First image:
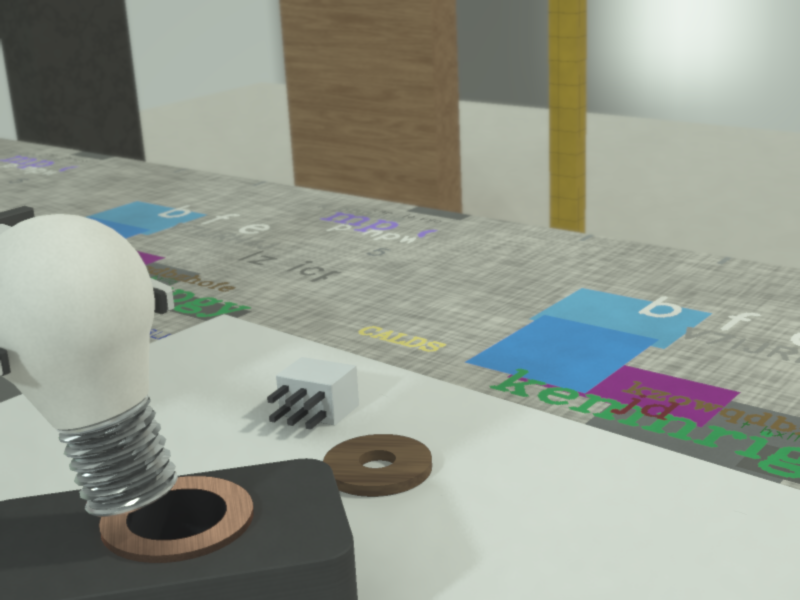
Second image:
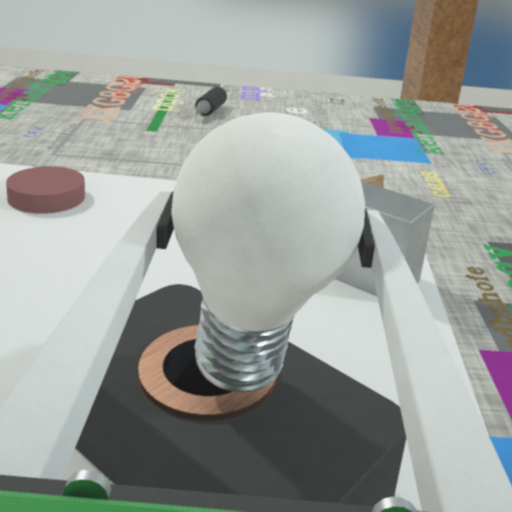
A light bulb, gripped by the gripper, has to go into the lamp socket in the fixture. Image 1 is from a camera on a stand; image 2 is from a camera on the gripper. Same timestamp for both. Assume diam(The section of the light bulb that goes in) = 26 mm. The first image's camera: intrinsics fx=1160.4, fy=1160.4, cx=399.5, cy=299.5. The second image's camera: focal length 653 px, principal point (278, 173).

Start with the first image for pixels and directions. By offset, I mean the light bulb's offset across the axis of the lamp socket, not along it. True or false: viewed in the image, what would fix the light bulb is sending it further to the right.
True
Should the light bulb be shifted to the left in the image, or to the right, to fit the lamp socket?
It should be shifted to the right.
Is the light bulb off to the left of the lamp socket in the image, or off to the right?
It's off to the left.
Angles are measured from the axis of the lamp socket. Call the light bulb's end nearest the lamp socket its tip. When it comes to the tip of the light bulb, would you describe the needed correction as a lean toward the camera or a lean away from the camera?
Away
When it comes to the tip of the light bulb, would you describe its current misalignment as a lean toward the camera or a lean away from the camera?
Toward
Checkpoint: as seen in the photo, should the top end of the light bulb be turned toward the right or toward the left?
right
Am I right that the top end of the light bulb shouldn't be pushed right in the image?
No
